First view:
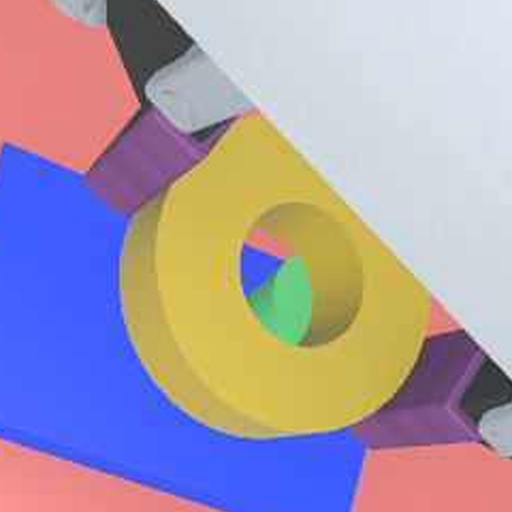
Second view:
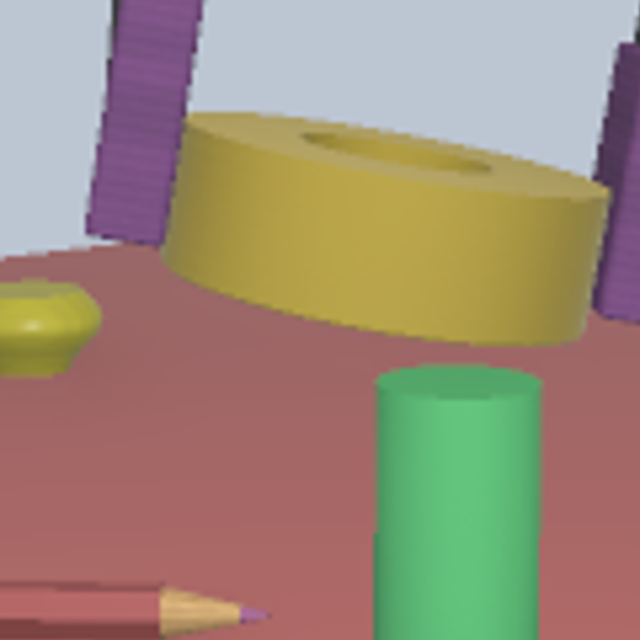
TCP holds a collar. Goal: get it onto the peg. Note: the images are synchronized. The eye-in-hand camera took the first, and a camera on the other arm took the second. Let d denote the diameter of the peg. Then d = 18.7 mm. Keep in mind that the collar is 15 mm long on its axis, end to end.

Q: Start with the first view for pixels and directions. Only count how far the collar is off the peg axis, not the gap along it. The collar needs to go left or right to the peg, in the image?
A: Right
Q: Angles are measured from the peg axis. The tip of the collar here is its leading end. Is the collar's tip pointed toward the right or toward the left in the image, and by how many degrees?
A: Toward the left, 8°
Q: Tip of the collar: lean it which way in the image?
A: Right
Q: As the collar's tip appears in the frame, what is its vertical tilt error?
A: Tip tilted up
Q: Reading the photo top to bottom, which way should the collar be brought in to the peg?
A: Toward the top
